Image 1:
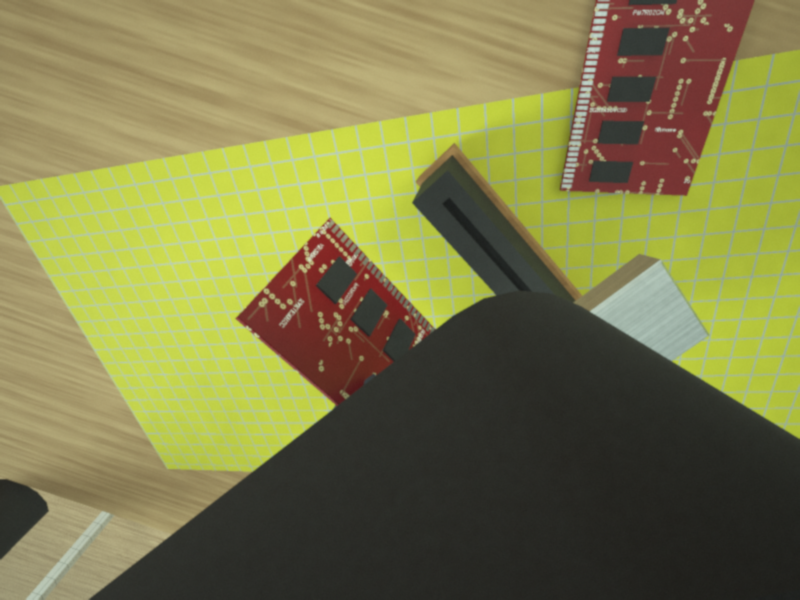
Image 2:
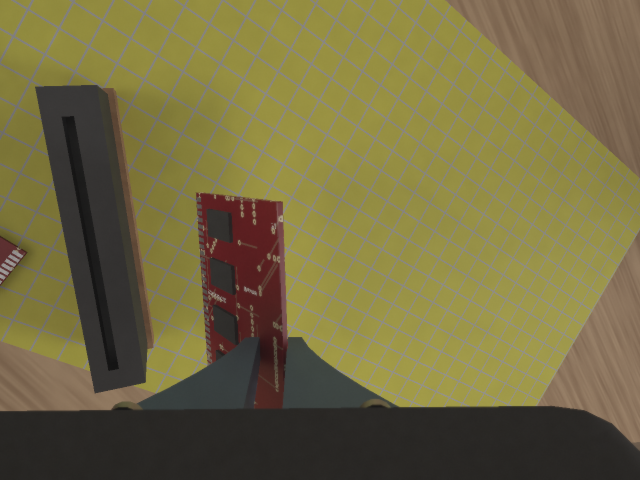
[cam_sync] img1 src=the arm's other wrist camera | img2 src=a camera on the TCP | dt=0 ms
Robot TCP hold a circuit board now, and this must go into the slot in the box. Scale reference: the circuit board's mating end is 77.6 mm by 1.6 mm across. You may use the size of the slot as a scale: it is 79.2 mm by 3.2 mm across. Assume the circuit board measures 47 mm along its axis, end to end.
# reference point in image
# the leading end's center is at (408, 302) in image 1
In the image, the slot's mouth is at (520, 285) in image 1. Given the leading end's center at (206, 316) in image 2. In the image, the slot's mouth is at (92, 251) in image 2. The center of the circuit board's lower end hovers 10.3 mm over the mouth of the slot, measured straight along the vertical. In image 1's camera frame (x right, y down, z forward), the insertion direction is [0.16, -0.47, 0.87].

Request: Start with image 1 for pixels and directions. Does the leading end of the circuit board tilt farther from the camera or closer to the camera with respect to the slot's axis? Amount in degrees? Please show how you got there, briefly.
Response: Leading end at (408, 302)
30 mm back along its center line: (375, 368)
If it were straight, that would be at (393, 353)
The difference has a component of 19.0 px farther from the camera
At about 2.82 px/mm, that's 19.0 / 2.82 = 6.7 mm
Its tail end leans asin(6.7 / 30) = 13° that way, so its leading end points closer to the camera
Final answer: Closer, 13°
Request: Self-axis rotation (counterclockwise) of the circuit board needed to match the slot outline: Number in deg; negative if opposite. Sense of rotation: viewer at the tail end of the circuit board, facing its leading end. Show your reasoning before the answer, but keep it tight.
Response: Across its leading end, its midline runs from (332, 222) to (473, 370)
Matched to the slot, that would run from (328, 225) to (477, 368)
So it's rolled about 4° clockwise
Final answer: 4
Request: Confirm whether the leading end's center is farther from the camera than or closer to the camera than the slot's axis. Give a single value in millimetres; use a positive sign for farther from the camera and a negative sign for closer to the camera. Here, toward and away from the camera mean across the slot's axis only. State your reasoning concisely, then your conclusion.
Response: Image 1: leading end at (408, 302), slot at (520, 285)
Image 2: leading end at (206, 316), slot at (92, 251)
Let g be the gap along the axis, d the offset away from image 1's camera, and s the offset to the right in image 1
s ≈ -37.9 mm
In image 1 it looks -2.2 mm out along the axis: 0.45 g + 0.85 d + 0.26 s = -2.2
In image 2 it looks 3.6 mm out along the axis: 0.26 g - 0.96 d - 0.11 s = 3.6
Solving: g = 10.5 mm, d = 3.4 mm
Final answer: 3.4
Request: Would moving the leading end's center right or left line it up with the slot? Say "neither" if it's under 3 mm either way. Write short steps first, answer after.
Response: Leading end at (408, 302), slot at (520, 285)
Gap along the axis ≈ 10.3 mm
Pushed straight in, it lands at (412, 289)
Its miss has a component of 107.1 px left
Scale that way ≈ 2.83 px/mm
Offset = 107.1 / 2.83 = 37.8 mm
Final answer: Right
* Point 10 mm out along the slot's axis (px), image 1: (523, 298)
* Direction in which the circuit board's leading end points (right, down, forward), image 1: [0.34, -0.64, 0.69]
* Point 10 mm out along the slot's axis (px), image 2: (87, 260)
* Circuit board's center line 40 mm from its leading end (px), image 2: (271, 359)
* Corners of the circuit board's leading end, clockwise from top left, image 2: (195, 198), (200, 197), (216, 424), (211, 426)
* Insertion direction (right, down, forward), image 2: [-0.32, -0.21, 0.92]
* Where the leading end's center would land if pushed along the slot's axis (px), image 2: (203, 305)
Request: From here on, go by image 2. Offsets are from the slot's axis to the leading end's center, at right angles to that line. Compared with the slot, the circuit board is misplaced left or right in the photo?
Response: Right
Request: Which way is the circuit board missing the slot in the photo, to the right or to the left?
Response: It's missing it to the right.
